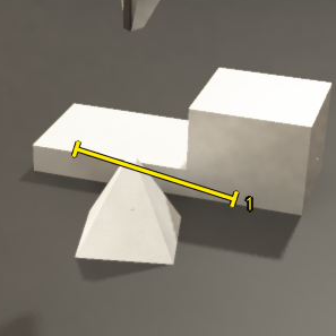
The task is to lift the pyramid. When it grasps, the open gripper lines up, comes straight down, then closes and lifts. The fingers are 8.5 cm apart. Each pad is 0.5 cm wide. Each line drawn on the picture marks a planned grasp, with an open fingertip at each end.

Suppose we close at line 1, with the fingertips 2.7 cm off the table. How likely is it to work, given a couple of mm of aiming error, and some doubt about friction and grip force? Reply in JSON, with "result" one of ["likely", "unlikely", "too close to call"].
{"result": "unlikely"}
